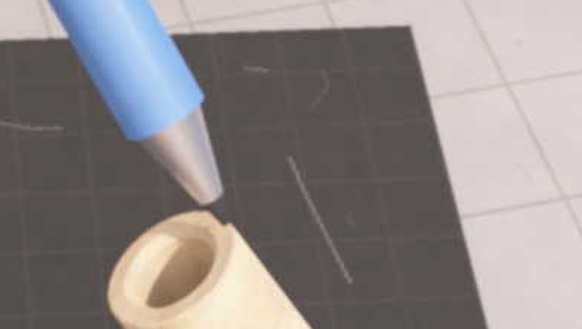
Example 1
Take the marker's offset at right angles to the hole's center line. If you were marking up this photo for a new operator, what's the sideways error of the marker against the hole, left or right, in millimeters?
Right, 12 mm
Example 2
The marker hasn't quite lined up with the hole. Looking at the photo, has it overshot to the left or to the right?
It has overshot to the right.
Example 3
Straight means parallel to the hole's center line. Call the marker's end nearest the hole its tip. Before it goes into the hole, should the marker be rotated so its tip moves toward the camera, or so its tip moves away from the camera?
It should be rotated so its tip moves away from the camera.
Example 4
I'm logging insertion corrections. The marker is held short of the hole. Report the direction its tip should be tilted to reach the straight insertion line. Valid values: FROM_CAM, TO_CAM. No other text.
FROM_CAM
